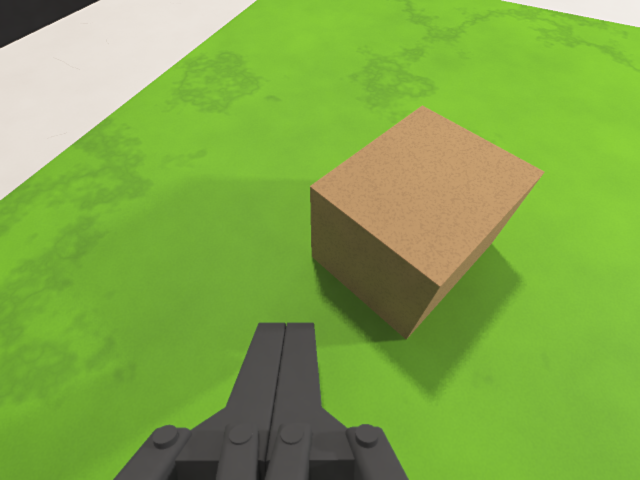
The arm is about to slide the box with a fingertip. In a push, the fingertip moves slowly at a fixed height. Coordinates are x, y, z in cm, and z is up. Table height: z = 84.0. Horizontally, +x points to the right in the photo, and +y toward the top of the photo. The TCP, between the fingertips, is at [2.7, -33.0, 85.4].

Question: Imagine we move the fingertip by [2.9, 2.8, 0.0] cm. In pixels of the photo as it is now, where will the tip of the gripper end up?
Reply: [366, 263]

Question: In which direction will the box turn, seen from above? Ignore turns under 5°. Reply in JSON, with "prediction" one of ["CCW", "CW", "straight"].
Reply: {"prediction": "straight"}
